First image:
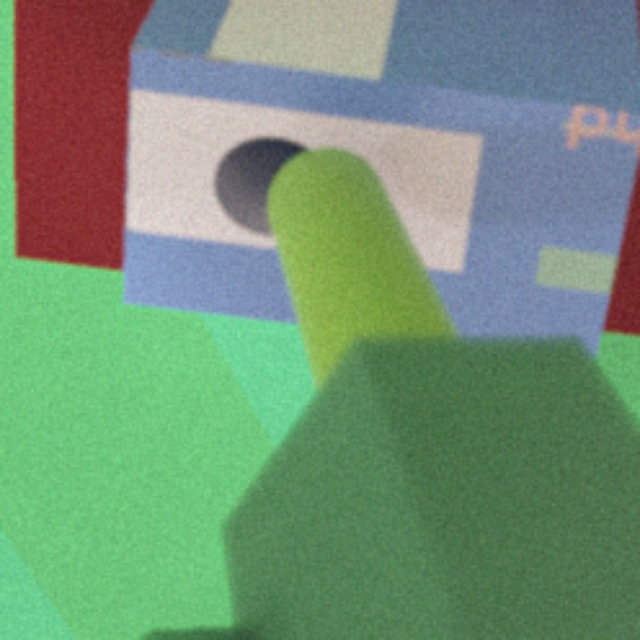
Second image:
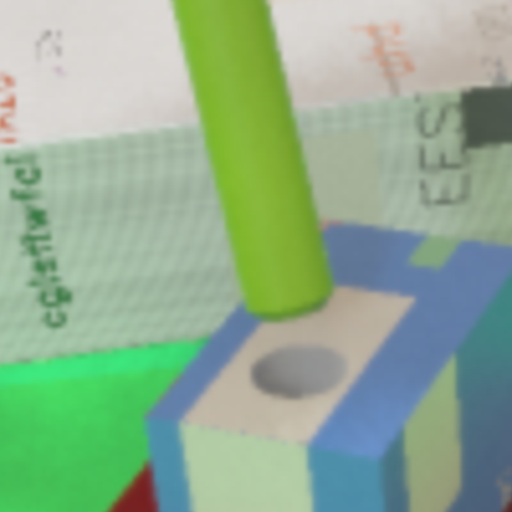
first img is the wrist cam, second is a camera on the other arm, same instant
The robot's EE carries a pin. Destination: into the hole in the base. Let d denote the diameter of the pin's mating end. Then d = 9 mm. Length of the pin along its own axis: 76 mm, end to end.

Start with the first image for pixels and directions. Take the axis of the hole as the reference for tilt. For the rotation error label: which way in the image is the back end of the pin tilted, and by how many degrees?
Right, 11.3°
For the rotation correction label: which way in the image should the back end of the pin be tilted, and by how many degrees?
Left, 11.3°
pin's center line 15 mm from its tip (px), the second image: (257, 160)
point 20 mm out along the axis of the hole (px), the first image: (226, 348)
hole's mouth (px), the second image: (299, 371)
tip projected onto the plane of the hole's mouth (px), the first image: (330, 171)
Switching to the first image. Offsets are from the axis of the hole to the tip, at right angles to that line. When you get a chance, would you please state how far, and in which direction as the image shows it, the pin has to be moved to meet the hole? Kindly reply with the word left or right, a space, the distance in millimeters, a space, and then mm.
left 4.0 mm
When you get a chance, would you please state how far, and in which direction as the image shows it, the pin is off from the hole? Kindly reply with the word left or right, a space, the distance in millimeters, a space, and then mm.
right 4.0 mm
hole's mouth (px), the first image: (274, 188)
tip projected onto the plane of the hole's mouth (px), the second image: (296, 344)
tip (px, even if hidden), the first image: (324, 197)
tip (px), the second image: (293, 312)
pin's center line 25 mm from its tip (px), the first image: (376, 330)
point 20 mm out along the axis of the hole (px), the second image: (279, 185)
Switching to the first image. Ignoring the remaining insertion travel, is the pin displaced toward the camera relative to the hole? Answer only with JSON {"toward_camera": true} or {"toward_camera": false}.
{"toward_camera": true}
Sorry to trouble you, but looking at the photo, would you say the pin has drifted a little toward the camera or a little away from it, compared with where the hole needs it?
toward
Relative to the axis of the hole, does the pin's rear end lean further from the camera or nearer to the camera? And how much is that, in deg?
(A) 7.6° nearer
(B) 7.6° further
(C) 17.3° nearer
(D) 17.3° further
C
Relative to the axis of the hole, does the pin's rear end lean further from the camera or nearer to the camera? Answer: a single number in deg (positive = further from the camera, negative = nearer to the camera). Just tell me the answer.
-17.3
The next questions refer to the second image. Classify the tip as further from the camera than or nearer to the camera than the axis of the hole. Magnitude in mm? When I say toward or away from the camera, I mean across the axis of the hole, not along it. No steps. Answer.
4.9 mm further
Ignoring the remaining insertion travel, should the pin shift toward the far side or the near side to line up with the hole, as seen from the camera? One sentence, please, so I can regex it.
It should shift toward the near side.
